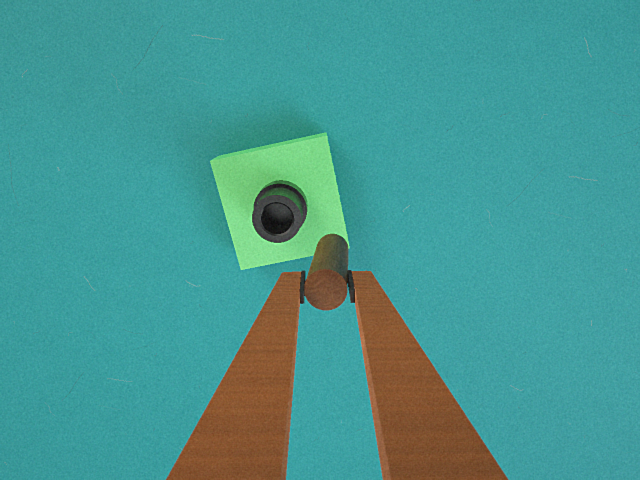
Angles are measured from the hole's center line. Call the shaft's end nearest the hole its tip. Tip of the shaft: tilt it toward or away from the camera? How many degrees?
Toward, 4°

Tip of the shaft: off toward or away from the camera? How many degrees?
Away, 4°

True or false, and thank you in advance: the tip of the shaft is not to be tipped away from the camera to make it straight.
True

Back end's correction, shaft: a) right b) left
a

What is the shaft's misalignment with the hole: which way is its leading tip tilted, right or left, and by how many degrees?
Right, 4 degrees

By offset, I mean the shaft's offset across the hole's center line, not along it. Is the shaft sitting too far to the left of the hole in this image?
No

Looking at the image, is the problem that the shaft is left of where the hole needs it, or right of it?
It's right of it.

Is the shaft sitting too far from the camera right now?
Yes

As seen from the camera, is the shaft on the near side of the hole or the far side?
far

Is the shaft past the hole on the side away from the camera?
Yes
